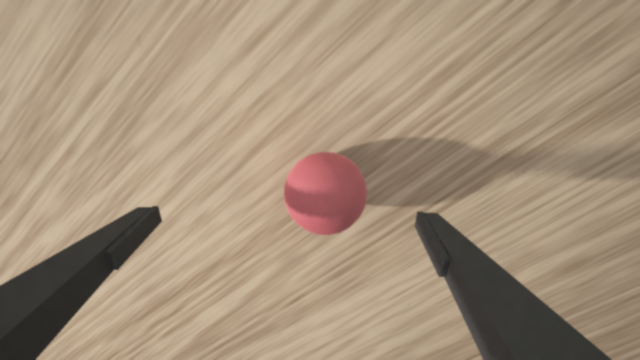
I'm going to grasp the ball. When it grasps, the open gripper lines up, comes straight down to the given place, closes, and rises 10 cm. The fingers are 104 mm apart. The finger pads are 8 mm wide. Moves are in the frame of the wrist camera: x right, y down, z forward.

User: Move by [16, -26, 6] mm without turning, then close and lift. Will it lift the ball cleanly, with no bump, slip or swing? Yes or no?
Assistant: No
